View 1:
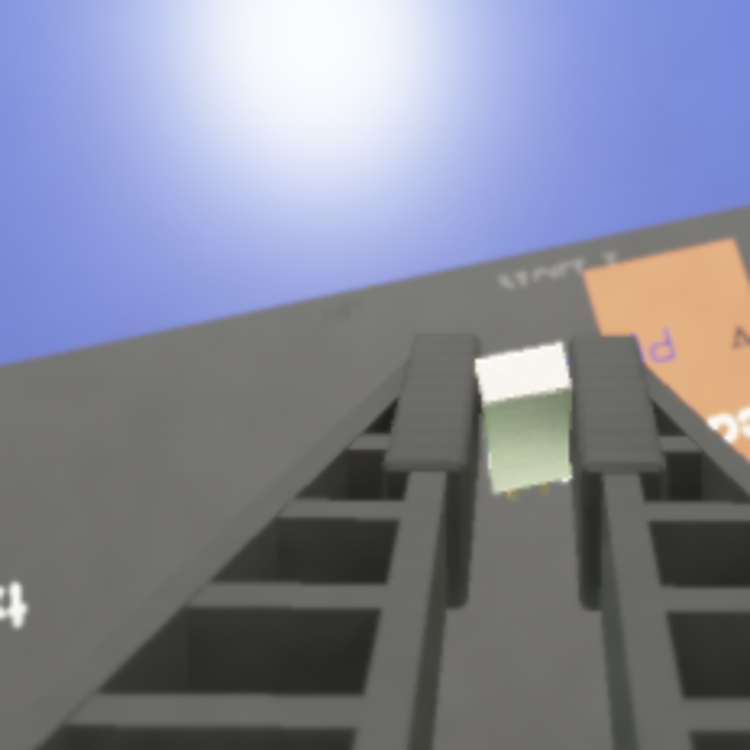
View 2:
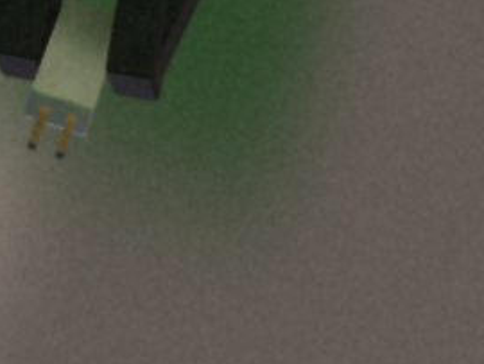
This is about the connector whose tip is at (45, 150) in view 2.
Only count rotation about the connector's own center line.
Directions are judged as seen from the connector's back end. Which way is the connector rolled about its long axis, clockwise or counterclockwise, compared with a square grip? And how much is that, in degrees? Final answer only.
Counterclockwise, 12 deg
